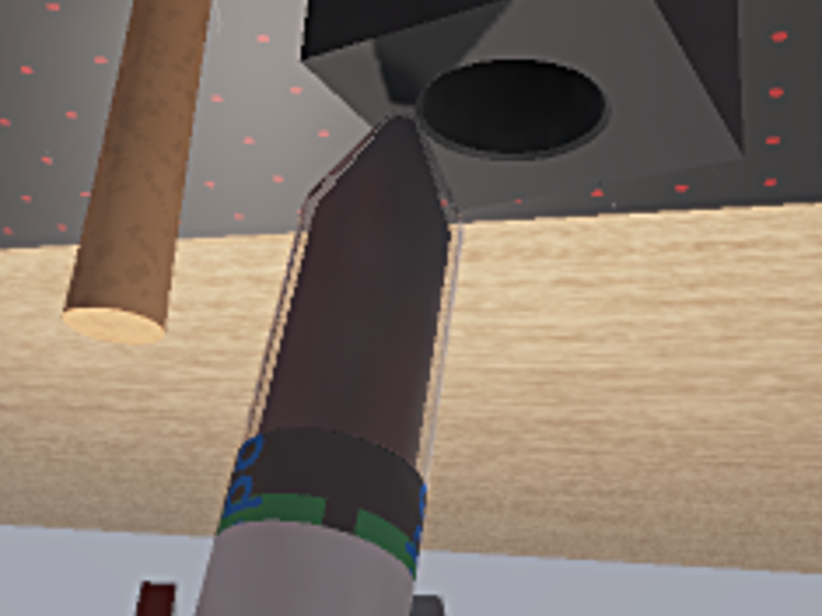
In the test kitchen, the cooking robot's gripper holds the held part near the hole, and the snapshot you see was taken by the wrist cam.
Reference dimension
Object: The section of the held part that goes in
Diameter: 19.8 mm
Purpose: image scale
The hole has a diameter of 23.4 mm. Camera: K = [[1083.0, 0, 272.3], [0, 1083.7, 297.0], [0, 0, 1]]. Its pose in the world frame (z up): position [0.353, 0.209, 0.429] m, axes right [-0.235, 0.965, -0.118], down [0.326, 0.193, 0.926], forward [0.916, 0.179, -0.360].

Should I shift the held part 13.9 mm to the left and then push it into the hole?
No. That move goes the wrong way. Tilt the held part's tail end 4° to the right and 16° further from the camera, pivoting on its tip. Move the held part 13.9 mm to the right. Then slide it straight in.
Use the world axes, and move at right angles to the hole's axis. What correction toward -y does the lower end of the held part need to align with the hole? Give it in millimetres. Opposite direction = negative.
-13.0
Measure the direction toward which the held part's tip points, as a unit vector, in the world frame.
[0.23, 0.16, -0.96]
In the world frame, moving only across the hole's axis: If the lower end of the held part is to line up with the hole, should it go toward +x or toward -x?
-x
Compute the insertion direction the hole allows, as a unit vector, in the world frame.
[0.00, 0.00, -1.00]
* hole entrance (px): [511, 114]
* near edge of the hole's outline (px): [518, 62]
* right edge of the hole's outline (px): [603, 117]
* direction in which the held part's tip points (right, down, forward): [0.21, -0.79, 0.58]
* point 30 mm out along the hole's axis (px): [501, 331]
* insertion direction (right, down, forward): [0.12, -0.93, 0.36]
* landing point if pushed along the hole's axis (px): [403, 110]
